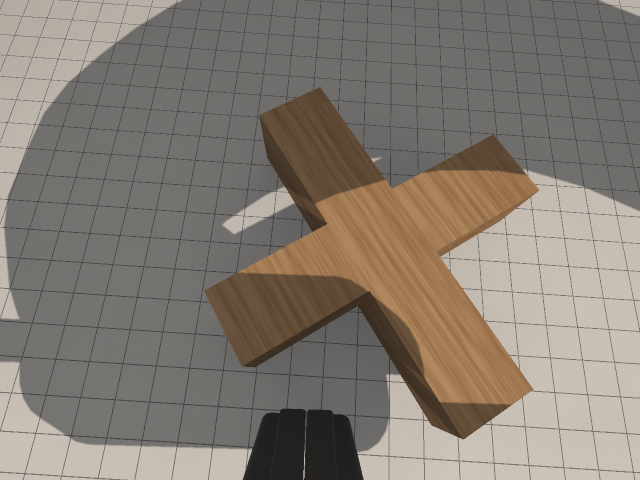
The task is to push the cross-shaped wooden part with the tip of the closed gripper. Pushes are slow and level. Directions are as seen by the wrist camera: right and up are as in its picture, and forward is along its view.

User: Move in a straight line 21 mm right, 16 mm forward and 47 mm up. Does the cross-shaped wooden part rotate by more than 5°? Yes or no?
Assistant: No

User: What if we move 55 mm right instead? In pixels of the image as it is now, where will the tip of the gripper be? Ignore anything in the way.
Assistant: (528, 441)
